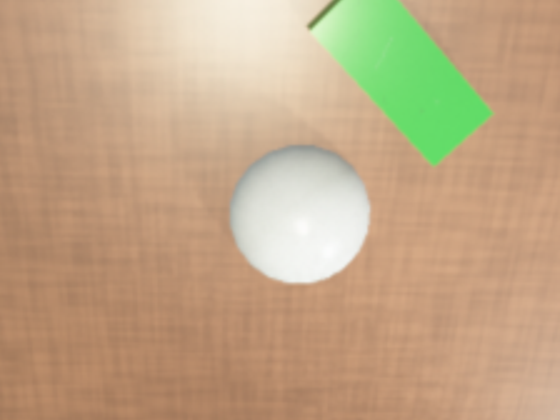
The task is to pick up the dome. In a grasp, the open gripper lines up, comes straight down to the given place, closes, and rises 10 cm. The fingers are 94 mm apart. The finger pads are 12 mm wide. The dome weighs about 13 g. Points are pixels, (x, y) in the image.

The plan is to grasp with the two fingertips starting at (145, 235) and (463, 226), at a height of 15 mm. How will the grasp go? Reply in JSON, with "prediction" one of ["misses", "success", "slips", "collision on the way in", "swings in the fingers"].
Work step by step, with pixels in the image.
Way in: clear.
The fingers overlap it by 7 mm from their tips.
They meet a corner or a slope.
That's too steep for friction to hold.
Answer: {"prediction": "slips"}
